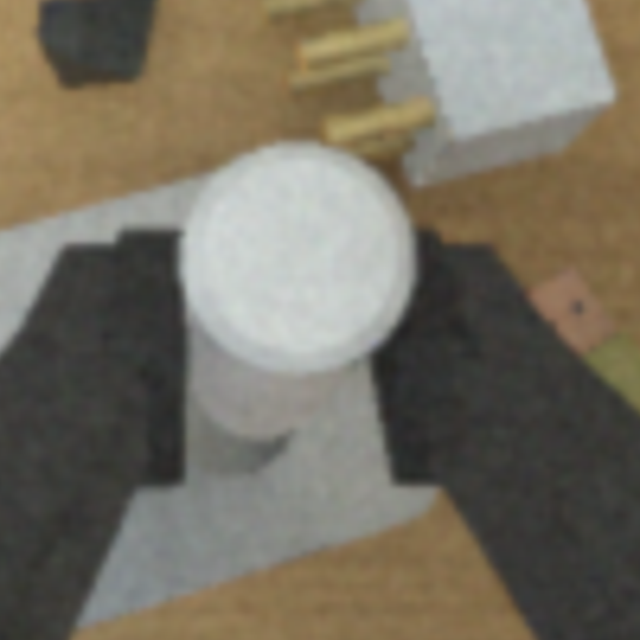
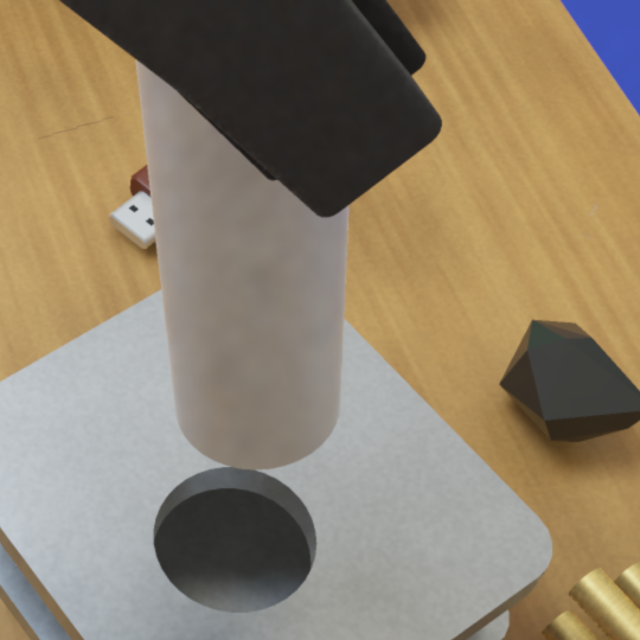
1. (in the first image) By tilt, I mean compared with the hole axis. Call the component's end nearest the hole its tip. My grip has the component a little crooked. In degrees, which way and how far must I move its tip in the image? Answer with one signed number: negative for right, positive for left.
7°

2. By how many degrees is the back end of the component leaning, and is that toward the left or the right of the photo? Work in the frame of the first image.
7°, toward the left.

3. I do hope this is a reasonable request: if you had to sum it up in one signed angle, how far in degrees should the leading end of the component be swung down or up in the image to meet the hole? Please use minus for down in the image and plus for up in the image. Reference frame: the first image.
-4°
